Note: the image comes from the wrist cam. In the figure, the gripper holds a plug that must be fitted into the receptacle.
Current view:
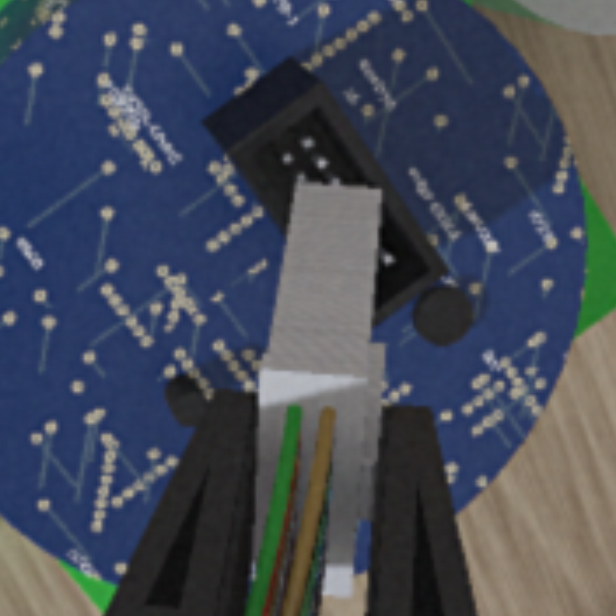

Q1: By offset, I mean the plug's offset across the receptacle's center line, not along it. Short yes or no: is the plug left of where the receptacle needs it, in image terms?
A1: Yes
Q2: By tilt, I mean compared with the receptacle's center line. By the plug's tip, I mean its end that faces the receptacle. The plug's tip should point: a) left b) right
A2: a
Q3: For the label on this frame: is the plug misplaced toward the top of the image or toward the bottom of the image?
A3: Bottom
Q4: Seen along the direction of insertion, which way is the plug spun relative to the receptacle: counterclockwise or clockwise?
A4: It's spun clockwise.
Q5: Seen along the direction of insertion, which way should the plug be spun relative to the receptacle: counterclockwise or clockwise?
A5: It should be spun counterclockwise.
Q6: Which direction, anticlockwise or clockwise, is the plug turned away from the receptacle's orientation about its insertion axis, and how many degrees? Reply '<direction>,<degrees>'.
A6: clockwise,34.5
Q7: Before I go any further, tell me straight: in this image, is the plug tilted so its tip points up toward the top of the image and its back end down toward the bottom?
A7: Yes
